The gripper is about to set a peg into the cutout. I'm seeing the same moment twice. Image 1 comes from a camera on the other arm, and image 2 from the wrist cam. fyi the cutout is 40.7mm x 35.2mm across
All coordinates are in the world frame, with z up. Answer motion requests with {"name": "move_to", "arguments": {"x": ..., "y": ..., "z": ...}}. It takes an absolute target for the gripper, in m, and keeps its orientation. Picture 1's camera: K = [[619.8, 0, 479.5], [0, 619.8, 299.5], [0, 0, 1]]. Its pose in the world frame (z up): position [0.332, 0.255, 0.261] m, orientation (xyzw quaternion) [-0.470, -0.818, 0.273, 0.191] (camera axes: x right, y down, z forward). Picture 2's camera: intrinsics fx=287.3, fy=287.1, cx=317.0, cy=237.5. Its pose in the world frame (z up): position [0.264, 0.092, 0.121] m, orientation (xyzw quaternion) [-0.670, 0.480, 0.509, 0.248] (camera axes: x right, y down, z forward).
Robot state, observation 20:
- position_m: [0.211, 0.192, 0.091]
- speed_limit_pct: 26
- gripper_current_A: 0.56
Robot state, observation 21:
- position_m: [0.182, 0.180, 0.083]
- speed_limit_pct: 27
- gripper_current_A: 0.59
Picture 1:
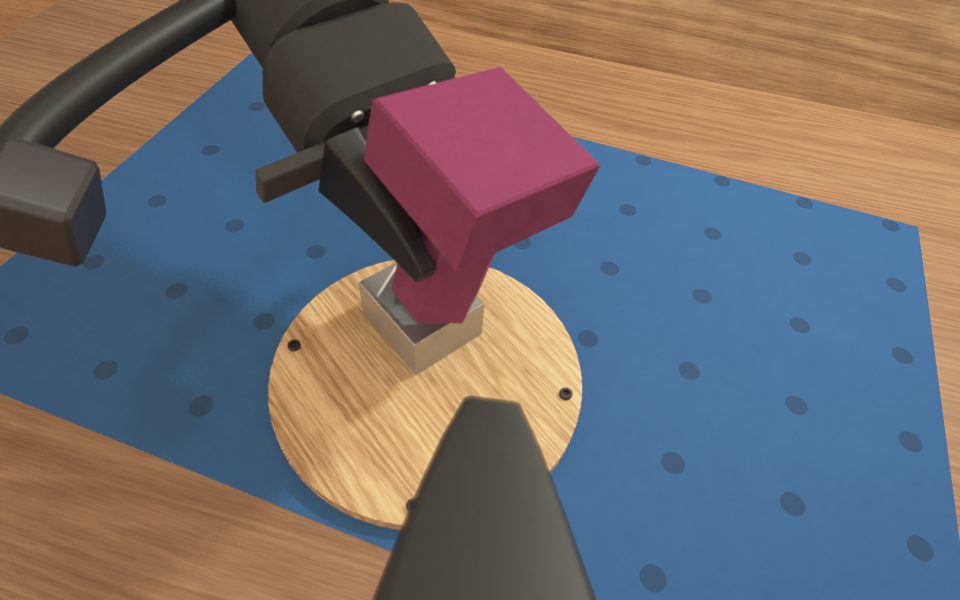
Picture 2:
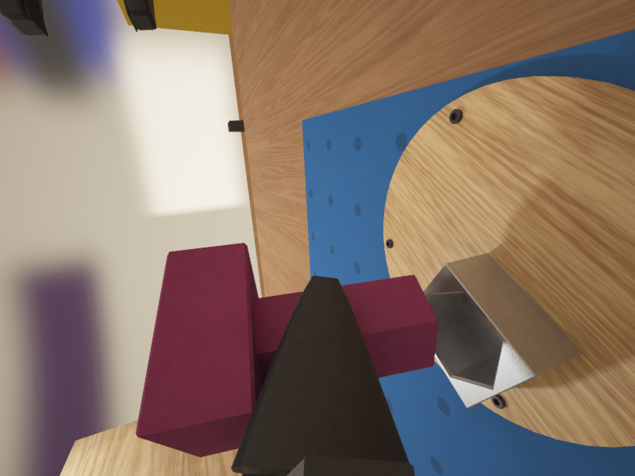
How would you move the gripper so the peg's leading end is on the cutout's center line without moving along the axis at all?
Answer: {"name": "move_to", "arguments": {"x": 0.176, "y": 0.169, "z": 0.083}}

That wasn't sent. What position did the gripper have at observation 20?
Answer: [0.211, 0.192, 0.091]

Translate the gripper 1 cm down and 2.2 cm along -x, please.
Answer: {"name": "move_to", "arguments": {"x": 0.160, "y": 0.180, "z": 0.073}}

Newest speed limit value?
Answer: 27%
